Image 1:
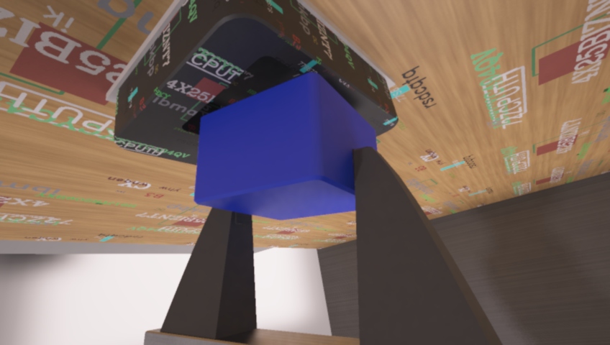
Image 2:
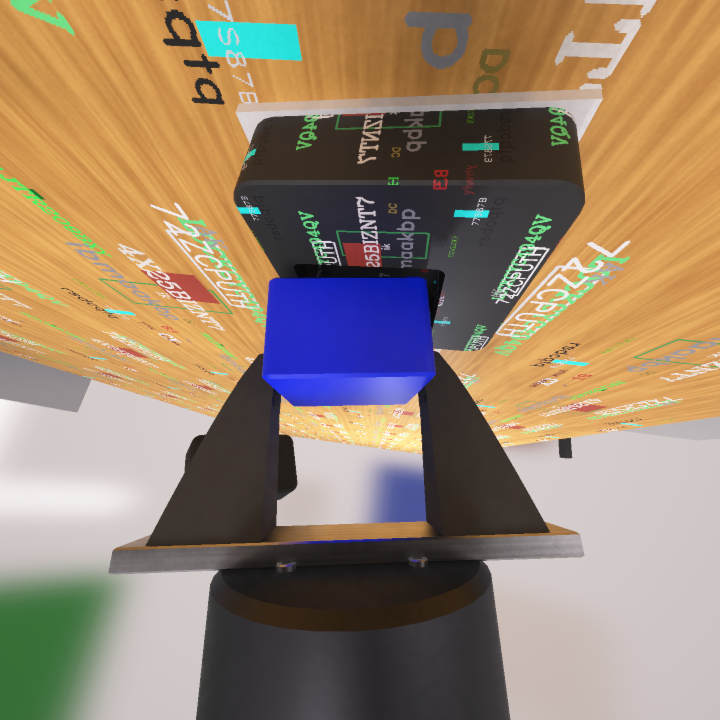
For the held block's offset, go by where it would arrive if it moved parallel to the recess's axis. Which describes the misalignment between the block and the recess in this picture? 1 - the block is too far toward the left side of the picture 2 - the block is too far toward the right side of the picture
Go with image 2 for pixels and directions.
1
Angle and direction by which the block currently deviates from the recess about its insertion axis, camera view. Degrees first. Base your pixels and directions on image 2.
8° clockwise
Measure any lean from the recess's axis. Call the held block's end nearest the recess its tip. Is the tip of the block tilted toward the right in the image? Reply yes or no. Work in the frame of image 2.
no
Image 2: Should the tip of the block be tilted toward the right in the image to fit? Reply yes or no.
yes
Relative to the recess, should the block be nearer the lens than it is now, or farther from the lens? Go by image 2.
Farther
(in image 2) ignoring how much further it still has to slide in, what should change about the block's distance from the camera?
make it farther
